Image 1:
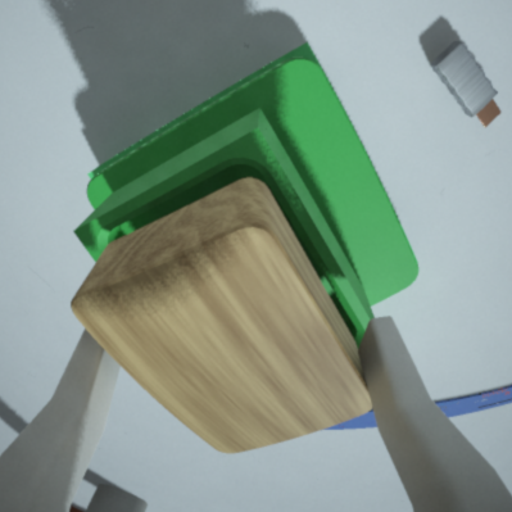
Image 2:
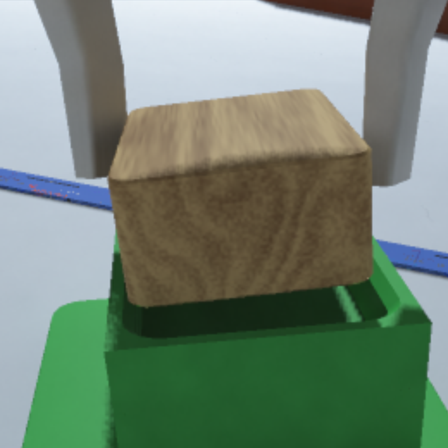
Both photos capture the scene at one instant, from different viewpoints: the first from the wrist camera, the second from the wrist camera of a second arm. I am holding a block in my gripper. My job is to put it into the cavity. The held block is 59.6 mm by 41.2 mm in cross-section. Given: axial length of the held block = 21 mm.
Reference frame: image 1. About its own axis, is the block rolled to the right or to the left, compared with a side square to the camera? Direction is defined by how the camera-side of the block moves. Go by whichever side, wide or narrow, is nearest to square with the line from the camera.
Left
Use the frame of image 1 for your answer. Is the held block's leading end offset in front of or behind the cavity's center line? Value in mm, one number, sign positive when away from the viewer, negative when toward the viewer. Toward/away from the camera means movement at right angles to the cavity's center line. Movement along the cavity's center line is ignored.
0
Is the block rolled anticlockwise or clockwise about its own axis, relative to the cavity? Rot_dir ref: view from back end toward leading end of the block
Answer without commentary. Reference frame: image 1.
Clockwise
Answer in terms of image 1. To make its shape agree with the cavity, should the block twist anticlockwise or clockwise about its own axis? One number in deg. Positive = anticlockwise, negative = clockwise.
2
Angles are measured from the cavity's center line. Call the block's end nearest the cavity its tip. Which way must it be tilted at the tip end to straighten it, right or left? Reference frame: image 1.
right
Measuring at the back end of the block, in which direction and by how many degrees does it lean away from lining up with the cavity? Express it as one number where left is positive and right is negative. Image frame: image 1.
-3°
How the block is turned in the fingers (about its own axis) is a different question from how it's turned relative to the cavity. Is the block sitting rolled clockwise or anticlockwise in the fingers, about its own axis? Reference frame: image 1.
Anticlockwise
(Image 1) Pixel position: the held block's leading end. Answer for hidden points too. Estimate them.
(239, 310)
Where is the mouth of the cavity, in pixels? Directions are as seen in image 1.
(236, 302)
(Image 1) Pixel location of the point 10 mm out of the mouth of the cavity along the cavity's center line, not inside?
(233, 329)
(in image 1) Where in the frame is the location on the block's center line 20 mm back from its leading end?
(237, 372)
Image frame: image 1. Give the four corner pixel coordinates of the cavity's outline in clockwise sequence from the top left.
(96, 239), (250, 157), (364, 343), (228, 393)
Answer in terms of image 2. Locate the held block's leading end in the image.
(241, 236)
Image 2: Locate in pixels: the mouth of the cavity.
(245, 253)
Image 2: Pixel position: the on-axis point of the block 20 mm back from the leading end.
(231, 132)
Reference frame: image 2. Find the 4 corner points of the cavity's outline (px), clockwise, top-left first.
(137, 210), (324, 195), (396, 312), (133, 335)
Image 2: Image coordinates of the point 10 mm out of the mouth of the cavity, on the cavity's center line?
(243, 204)
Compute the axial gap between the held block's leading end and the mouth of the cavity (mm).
3 mm
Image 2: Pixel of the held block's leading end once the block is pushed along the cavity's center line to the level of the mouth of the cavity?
(241, 253)
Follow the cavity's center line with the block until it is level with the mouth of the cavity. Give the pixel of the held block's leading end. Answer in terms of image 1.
(240, 302)
